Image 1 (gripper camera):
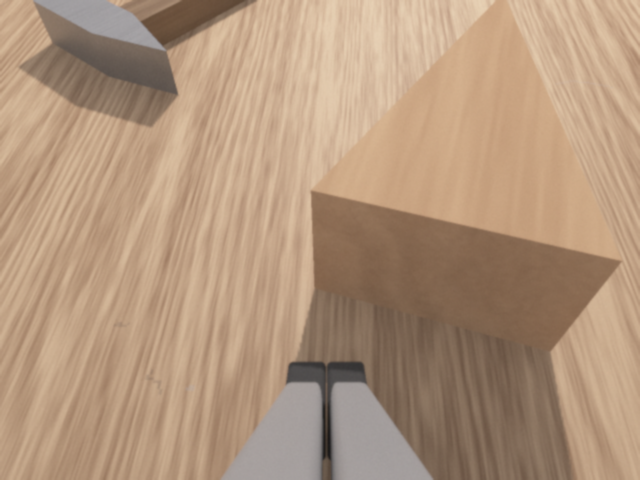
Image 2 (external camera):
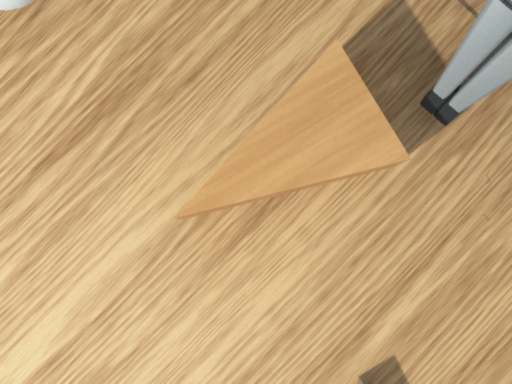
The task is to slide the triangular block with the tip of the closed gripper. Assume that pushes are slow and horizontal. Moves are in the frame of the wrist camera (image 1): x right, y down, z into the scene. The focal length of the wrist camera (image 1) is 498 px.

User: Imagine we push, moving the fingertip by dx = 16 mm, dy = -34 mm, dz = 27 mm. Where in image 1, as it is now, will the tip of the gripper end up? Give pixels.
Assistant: [379, 245]

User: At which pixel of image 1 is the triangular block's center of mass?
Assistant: [460, 178]

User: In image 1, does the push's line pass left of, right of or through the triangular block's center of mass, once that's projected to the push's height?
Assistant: Left of it

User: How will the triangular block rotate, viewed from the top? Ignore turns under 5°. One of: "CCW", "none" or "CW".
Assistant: CW

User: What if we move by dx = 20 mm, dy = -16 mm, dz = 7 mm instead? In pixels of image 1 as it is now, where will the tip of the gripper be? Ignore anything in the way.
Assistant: [404, 317]

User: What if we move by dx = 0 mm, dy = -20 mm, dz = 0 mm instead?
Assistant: [326, 303]

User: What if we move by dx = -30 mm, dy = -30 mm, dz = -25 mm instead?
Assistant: [174, 271]

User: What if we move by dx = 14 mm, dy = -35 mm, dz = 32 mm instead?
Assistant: [371, 243]
